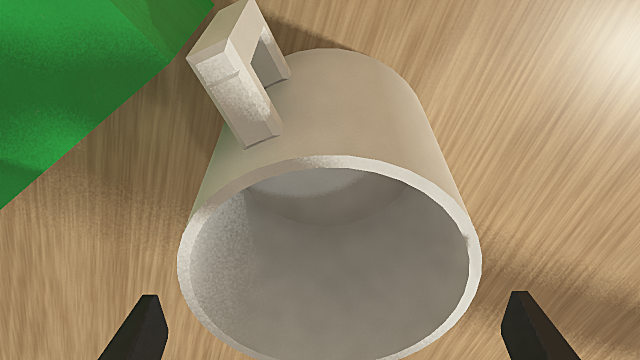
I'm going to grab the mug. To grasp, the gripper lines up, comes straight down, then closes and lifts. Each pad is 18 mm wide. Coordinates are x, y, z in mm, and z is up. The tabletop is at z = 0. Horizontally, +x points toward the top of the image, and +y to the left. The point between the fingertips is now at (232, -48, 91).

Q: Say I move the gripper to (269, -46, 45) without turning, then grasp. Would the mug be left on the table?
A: No.

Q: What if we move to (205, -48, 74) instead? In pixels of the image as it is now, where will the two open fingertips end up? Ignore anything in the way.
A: (193, 325) and (469, 322)

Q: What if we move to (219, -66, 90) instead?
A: (236, 339) and (557, 336)
